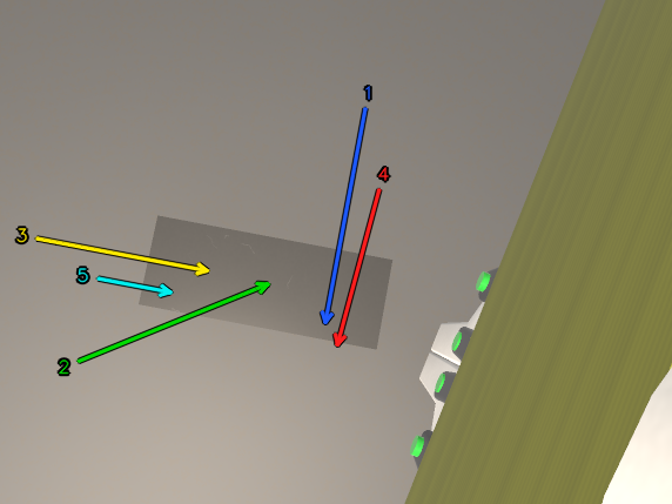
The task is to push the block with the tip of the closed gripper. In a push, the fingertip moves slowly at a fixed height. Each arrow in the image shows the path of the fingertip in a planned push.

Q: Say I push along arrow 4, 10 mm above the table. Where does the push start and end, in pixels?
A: From [379, 190] to [337, 344]

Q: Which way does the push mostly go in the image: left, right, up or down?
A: down

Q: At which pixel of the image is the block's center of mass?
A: [270, 282]

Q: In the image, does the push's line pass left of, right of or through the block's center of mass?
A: Right of it

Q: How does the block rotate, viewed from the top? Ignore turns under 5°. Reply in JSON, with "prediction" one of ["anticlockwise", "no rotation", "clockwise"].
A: {"prediction": "clockwise"}
